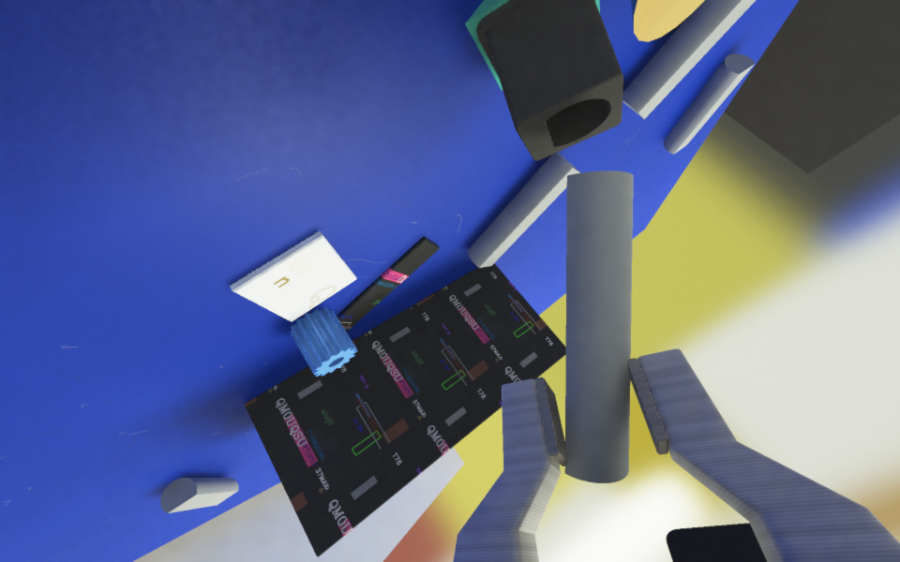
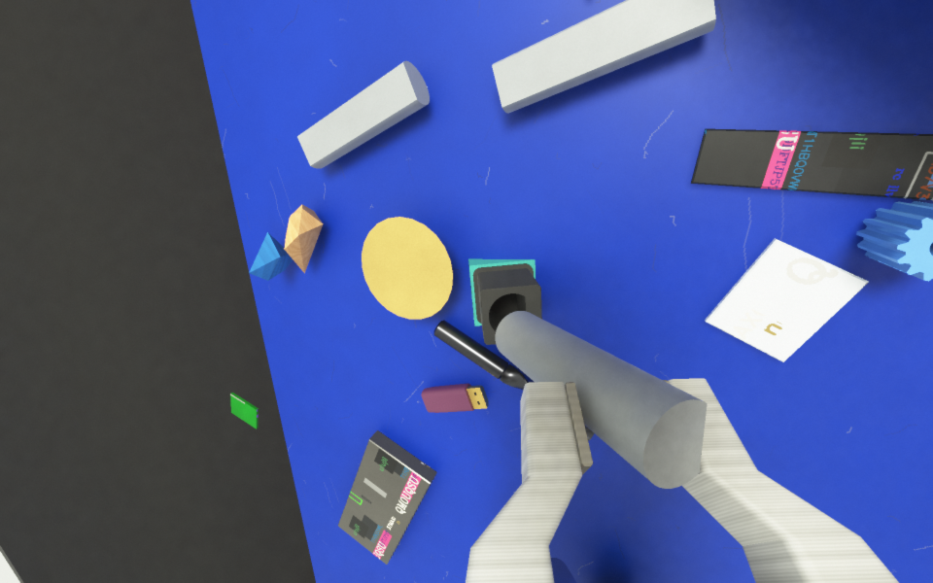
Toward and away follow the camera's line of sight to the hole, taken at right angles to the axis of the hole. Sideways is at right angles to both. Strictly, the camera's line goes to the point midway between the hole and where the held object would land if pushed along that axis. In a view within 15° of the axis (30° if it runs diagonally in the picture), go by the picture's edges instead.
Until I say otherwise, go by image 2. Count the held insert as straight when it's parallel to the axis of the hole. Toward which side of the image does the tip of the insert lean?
Left

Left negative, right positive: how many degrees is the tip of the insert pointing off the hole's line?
-18°

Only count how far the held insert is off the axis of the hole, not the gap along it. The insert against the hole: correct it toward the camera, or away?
toward the camera

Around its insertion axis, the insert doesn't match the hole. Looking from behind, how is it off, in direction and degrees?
Clockwise by 4°

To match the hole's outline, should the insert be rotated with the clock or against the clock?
against

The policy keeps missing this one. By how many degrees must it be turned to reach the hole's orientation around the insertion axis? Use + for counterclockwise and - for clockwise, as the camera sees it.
4°
